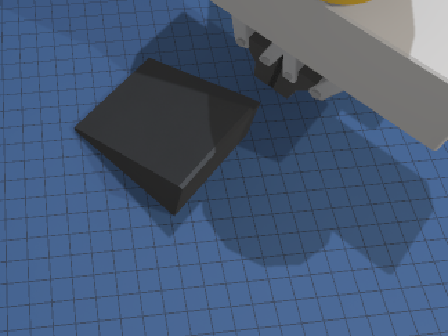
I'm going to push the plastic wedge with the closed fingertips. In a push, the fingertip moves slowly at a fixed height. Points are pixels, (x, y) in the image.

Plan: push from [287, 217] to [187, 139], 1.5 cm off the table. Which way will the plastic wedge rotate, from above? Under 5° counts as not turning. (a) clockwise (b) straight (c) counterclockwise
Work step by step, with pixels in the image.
In the image, it goes mostly left.
The center of mass is at [176, 133]. Projected to the push's height, it's at [177, 129].
The push's line passes through the center of mass.
Pushing left, through the center of mass, slides it with almost no turn.
Answer: b
